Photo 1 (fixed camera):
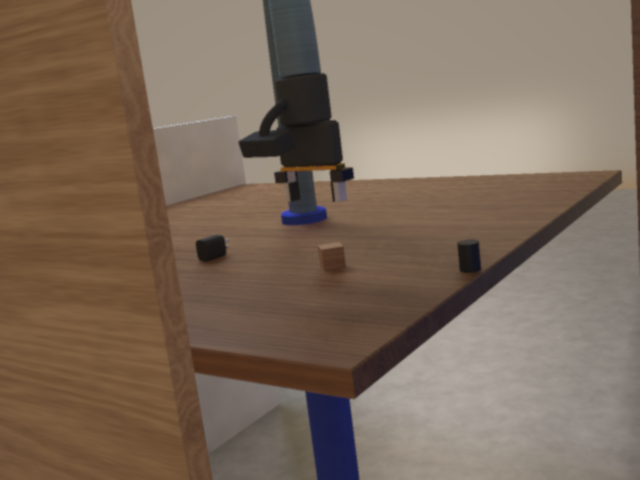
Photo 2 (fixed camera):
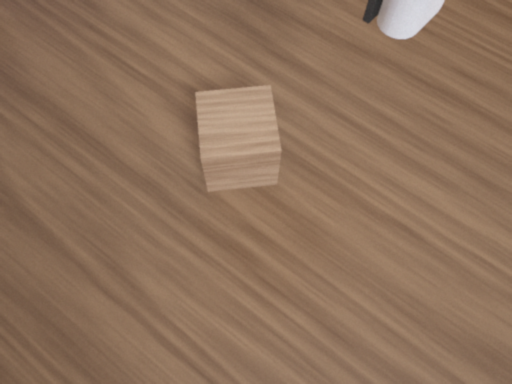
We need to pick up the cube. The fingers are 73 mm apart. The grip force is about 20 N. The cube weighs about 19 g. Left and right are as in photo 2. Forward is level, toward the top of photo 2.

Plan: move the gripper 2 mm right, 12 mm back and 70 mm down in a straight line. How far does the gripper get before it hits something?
All the way
